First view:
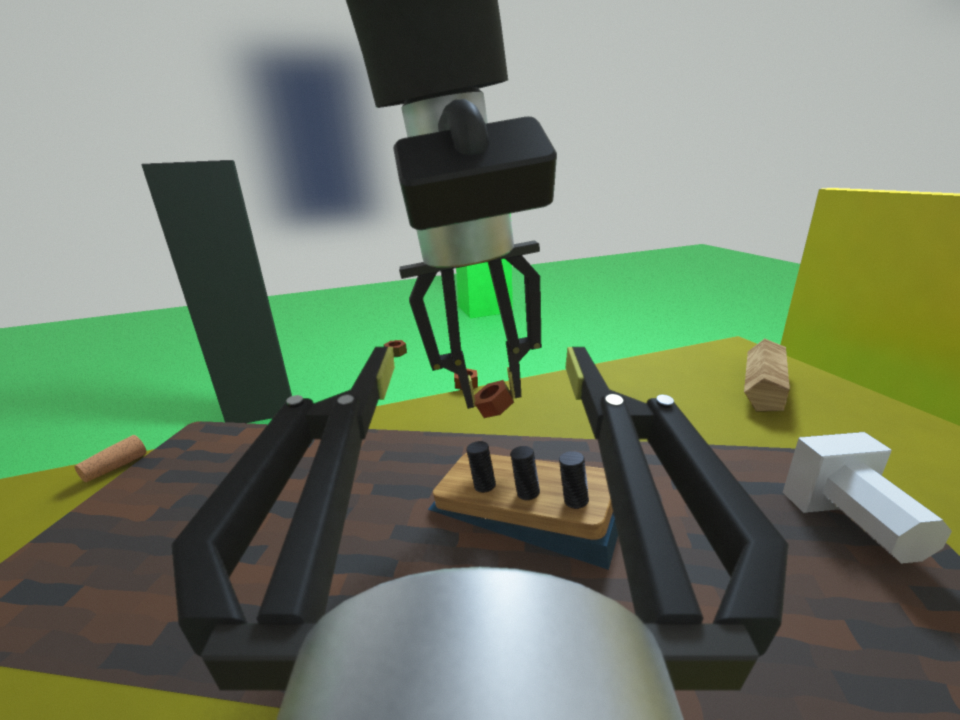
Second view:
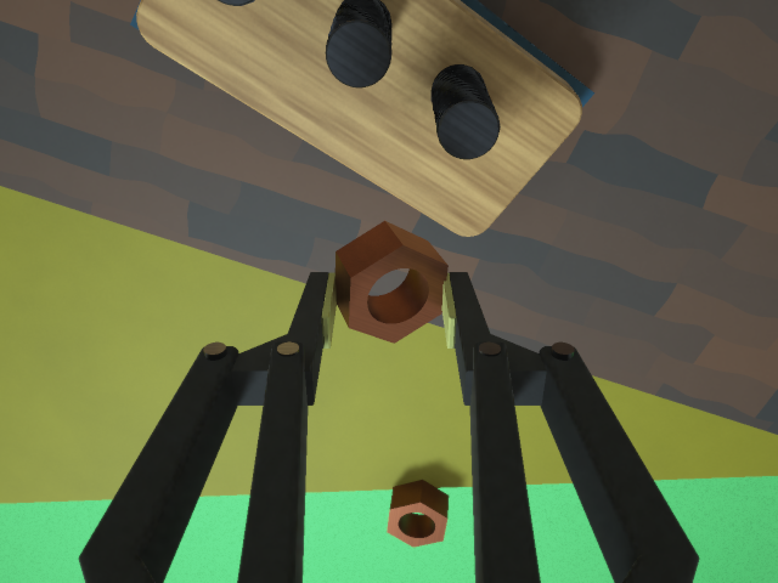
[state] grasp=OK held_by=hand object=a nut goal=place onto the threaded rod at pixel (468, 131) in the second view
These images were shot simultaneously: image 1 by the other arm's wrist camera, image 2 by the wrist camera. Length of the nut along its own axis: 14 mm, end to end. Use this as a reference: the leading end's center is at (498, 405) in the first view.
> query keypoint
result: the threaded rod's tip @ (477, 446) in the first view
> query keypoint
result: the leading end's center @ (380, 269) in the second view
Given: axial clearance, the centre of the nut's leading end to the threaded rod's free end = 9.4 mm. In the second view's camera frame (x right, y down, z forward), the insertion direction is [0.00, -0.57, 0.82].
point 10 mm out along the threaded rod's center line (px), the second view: (473, 146)

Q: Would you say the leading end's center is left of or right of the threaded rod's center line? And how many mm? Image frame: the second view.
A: 26.0 mm left
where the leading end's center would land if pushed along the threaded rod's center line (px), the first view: (500, 416)
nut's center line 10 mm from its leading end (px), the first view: (491, 395)

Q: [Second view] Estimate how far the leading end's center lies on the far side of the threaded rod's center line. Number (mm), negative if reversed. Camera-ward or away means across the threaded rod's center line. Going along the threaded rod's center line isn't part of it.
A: 32.1

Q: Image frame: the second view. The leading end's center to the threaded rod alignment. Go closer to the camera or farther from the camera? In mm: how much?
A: 32.1 mm closer

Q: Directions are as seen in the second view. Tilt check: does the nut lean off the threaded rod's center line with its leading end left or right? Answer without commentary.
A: left
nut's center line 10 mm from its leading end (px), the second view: (393, 289)
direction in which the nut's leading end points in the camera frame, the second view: [-0.34, -0.53, 0.78]
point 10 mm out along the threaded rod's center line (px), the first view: (474, 434)
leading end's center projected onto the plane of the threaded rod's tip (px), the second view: (381, 251)

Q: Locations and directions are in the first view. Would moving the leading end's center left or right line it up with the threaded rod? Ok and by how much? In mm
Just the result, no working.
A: 19.9 mm left

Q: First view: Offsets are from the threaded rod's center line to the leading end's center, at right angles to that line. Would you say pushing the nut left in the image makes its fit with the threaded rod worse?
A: No
